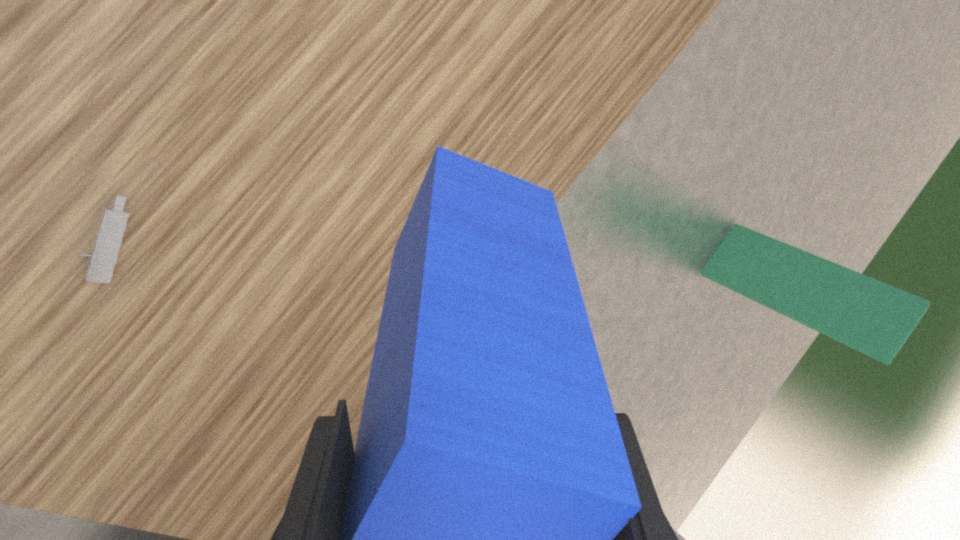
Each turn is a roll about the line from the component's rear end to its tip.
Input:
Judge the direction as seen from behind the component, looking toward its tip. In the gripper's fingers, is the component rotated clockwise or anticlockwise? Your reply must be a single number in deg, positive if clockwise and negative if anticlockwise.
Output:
+24
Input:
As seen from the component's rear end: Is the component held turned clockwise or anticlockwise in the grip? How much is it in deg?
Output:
clockwise, 24°
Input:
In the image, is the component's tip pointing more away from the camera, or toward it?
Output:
away
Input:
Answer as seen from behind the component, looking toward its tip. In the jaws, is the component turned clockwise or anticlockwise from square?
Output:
clockwise
